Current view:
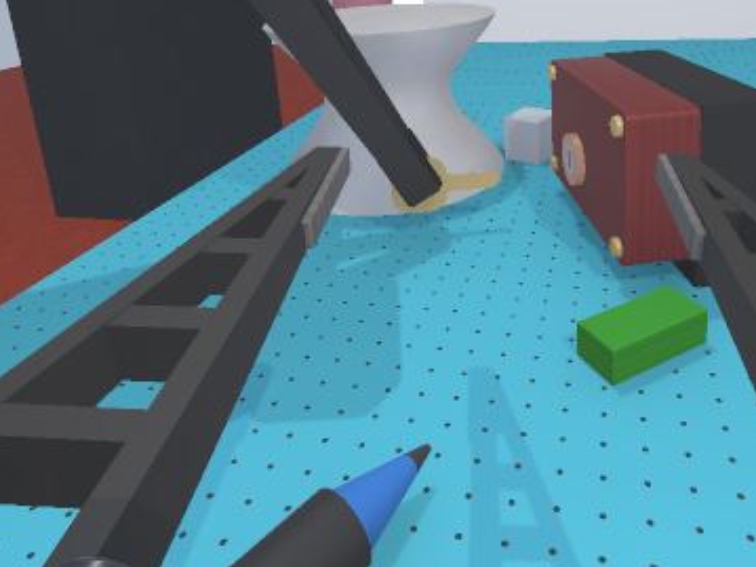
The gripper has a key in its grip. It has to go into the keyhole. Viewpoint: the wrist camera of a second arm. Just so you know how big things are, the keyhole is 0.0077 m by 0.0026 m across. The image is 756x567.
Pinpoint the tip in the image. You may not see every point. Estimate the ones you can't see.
(499, 177)

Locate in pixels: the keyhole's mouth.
(569, 159)

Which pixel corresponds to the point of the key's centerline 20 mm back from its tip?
(451, 181)

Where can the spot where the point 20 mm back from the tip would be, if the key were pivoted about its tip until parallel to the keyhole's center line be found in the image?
(451, 181)

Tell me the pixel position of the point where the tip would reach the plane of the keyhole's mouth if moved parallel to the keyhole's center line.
(564, 171)

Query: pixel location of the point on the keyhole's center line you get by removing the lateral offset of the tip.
(502, 165)

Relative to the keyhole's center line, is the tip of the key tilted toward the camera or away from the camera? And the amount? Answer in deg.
0 degrees

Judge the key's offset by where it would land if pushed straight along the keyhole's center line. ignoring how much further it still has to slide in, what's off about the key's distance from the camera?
it's too far

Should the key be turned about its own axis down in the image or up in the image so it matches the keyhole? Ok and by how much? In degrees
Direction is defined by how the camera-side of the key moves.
Hard to tell from this view: probably between 27 degrees up and 29 degrees down. A closer look or another angle would help.

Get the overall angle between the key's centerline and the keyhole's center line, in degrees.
0
